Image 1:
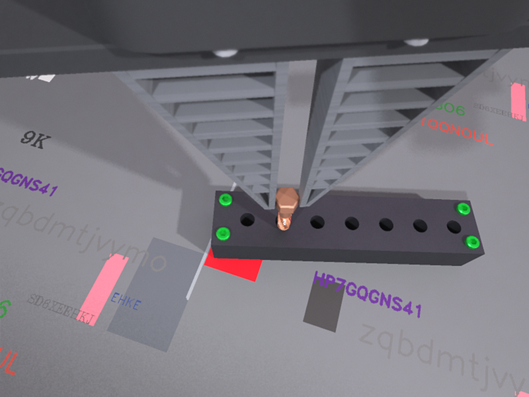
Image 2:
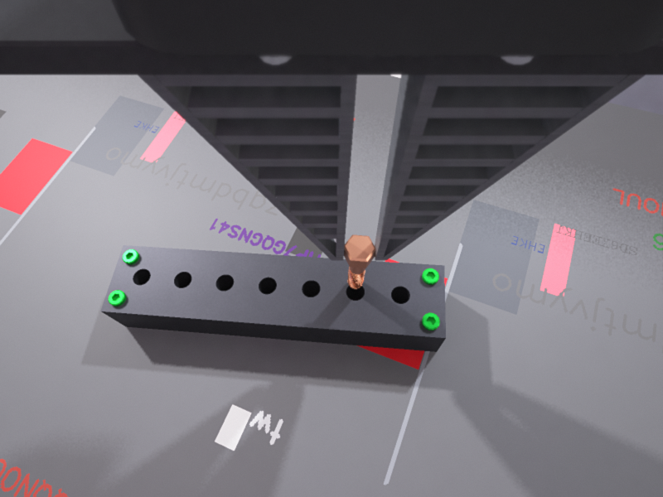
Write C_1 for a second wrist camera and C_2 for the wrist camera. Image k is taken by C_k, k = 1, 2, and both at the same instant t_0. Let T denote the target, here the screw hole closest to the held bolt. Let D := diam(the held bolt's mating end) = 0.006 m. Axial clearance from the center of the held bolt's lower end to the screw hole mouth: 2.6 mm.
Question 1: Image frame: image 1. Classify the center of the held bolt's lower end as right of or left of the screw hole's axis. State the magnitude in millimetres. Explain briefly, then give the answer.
Bottom at (283, 224), screw hole at (282, 220)
Gap along the axis ≈ 2.6 mm
Pushed straight in, it lands at (283, 226)
Its miss has a component of 1.9 px right
Scale that way ≈ 2.06 px/mm
Offset = 1.9 / 2.06 = 0.9 mm
Answer: Right, 0.9 mm
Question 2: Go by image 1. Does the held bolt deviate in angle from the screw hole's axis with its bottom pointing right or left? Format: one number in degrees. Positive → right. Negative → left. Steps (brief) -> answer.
Bottom at (283, 224)
20 mm back along its center line: (285, 206)
If it were straight, that would be at (288, 206)
The difference has a component of 2.4 px left
At about 2.34 px/mm, that's 2.4 / 2.34 = 1.0 mm
Its back end leans asin(1.0 / 20) = 3° that way, so its bottom points right
Answer: 3
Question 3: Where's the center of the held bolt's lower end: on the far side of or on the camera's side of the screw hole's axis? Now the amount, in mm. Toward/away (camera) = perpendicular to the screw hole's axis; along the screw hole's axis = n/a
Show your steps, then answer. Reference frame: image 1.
Image 1: bottom at (283, 224), screw hole at (282, 220)
Image 2: bottom at (355, 281), screw hole at (355, 291)
Let g be the gap along the axis, d the offset away from image 1's camera, and s the offset to the right in image 1
s ≈ 0.9 mm
In image 1 it looks -1.6 mm out along the axis: 0.41 g + 0.91 d - 0.01 s = -1.6
In image 2 it looks 3.8 mm out along the axis: 0.36 g - 0.88 d + 0.3 s = 3.8
Solving: g = 2.6 mm, d = -2.9 mm
Answer: Camera's side, 2.9 mm
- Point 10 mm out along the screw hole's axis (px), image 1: (284, 212)
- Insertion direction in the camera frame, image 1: [-0.05, 0.45, 0.89]
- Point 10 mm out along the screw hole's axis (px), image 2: (355, 281)
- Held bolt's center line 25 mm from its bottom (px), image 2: (359, 253)
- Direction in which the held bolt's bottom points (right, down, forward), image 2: [0.00, 0.45, 0.89]
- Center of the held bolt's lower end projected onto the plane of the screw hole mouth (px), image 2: (355, 284)
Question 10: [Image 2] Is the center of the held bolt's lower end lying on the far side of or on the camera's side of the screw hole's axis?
Far side
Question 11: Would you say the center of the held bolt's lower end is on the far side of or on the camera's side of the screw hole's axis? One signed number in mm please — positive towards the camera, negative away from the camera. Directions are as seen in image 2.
-3.1
